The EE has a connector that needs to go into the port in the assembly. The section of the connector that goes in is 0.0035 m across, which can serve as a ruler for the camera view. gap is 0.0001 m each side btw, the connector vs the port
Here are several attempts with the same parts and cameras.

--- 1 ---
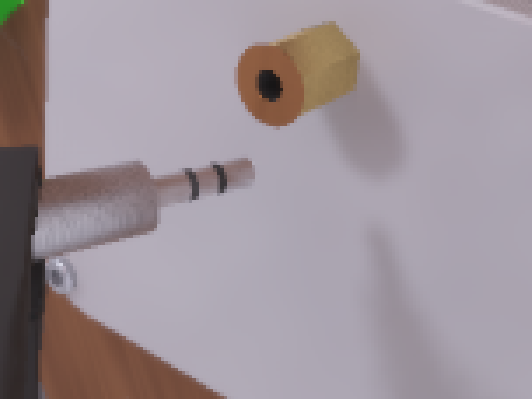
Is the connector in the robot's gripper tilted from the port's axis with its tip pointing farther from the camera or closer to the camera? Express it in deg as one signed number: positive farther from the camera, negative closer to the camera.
-15.3
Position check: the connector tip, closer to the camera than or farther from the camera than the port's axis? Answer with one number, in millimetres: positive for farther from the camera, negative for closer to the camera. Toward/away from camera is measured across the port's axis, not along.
5.1
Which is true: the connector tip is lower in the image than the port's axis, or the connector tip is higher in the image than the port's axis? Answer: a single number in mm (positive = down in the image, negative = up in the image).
7.8
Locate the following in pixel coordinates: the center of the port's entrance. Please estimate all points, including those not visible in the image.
(269, 85)
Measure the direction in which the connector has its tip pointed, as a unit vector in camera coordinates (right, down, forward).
[0.89, -0.20, 0.41]

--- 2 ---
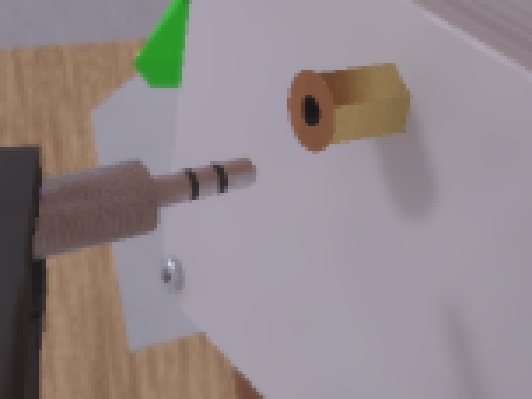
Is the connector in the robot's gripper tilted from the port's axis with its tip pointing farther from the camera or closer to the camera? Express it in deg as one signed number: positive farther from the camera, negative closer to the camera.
-1.5
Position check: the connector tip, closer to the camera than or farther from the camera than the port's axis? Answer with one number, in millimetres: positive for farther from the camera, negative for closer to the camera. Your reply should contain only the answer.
-1.6
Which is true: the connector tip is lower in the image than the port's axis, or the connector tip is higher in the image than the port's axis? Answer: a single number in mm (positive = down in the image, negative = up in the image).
5.7
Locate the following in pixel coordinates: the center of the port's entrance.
(310, 110)
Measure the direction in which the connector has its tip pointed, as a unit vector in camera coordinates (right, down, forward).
[0.89, -0.20, 0.41]
